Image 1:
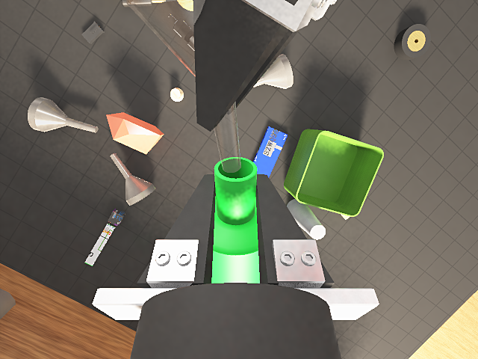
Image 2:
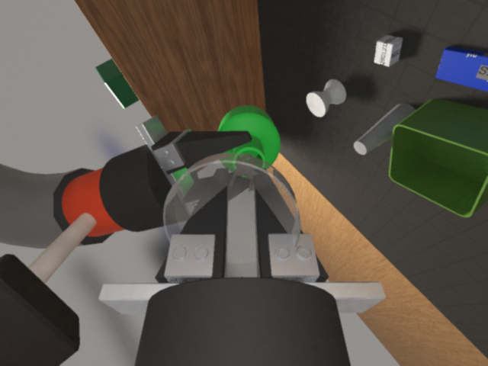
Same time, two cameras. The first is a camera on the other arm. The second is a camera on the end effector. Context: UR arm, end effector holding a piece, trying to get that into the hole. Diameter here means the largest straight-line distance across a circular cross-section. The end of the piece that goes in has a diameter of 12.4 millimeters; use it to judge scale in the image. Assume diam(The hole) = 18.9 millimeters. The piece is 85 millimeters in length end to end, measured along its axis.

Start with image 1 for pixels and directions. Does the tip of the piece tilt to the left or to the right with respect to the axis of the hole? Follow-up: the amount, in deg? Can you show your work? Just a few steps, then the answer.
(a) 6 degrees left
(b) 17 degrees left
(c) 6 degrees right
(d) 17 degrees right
Tip at (231, 166)
20 mm back along its center line: (226, 134)
If it were straight, that would be at (231, 132)
The difference has a component of 4.6 px to the left
At about 2.07 px/mm, that's 4.6 / 2.07 = 2.2 mm
Its rear end leans asin(2.2 / 20) = 6° that way, so its tip points to the right
=> c
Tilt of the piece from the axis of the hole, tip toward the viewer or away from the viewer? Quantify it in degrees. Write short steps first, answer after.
If it were straight, the piece would be seen about 56° from end-on
It's seen about 53° from end-on
Its rear end leans 56 - 53 = 3° toward the viewer, so its tip points away from the viewer
=> away, 3 degrees
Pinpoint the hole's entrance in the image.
(235, 168)
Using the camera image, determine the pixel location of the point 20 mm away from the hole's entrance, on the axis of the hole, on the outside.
(235, 134)
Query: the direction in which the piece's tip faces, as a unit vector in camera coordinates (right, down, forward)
[0.11, 0.76, 0.64]
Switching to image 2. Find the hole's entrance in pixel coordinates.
(249, 163)
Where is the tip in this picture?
(247, 161)
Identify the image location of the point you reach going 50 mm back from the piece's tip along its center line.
(240, 189)
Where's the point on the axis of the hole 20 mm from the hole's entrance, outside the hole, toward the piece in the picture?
(250, 175)
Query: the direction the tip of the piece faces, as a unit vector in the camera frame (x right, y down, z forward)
[0.10, -0.36, 0.93]
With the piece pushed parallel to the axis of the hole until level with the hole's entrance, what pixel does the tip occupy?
(247, 160)
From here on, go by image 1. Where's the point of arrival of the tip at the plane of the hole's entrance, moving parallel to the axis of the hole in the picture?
(231, 168)
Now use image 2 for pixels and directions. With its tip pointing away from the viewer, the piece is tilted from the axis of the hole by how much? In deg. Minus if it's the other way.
+5
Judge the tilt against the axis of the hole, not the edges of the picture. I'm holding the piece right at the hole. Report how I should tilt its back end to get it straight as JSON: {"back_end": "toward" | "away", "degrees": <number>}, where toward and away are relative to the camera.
{"back_end": "away", "degrees": 5}
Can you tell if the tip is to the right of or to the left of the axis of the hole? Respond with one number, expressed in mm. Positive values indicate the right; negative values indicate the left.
-0.8
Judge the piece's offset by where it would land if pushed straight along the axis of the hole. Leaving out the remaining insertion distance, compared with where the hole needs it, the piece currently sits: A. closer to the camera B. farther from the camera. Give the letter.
A
